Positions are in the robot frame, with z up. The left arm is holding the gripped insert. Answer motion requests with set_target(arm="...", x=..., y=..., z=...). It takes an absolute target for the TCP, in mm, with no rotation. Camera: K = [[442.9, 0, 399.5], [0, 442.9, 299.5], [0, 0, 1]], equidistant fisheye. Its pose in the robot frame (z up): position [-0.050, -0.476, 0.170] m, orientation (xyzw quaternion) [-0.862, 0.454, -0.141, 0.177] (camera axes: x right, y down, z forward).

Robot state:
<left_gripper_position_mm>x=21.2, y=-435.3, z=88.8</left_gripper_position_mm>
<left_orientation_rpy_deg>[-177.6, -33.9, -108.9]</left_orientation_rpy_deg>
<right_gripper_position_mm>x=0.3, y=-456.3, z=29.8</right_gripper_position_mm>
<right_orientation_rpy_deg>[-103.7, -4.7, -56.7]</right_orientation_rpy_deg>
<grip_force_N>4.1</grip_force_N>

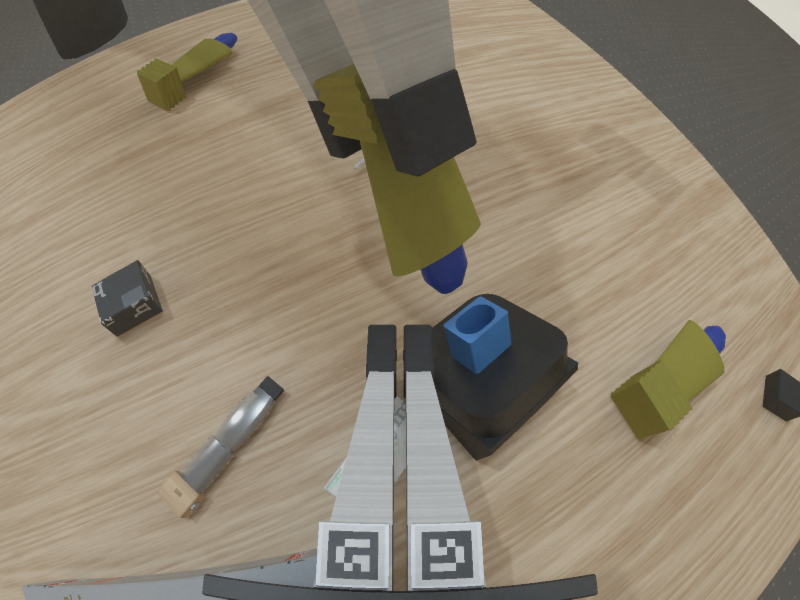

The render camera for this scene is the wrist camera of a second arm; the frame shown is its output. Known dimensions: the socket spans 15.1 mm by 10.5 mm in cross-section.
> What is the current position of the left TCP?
x=21.2, y=-435.3, z=88.8
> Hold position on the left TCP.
set_target(arm="left", x=21.2, y=-435.3, z=88.8)
